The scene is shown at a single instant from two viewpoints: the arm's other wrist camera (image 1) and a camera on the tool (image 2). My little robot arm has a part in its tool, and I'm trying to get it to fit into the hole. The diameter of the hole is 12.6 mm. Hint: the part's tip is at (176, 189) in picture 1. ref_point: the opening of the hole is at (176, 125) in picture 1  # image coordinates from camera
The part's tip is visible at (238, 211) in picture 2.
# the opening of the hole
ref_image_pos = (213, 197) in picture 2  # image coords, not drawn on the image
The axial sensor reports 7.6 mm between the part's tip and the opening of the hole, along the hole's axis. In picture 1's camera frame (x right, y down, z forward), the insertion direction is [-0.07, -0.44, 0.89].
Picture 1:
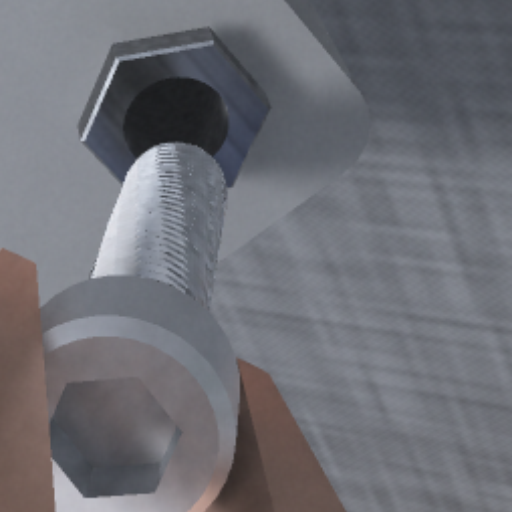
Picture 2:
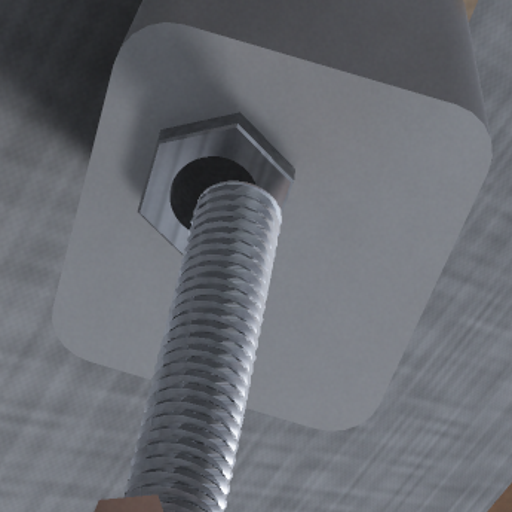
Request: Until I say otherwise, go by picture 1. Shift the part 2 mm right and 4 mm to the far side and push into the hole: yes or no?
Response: No. That move goes the wrong way. Swing the part's rear end 8° right and 17° to the far side, pivoting on its tip. Move the part 2 mm right and 4 mm to the near side. Then slide it straight in.
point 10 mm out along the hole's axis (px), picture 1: (188, 165)
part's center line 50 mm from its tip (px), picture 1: (136, 341)
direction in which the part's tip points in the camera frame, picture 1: [0.15, -0.22, 0.96]
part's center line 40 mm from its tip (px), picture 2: (186, 449)
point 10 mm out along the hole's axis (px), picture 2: (206, 230)
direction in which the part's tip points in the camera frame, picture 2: [0.23, -0.79, 0.57]
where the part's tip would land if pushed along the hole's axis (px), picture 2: (243, 187)
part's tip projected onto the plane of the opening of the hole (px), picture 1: (167, 158)
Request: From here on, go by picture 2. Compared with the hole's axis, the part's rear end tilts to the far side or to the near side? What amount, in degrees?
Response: far side, 18°
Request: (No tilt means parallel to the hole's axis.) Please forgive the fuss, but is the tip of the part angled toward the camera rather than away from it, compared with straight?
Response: Yes
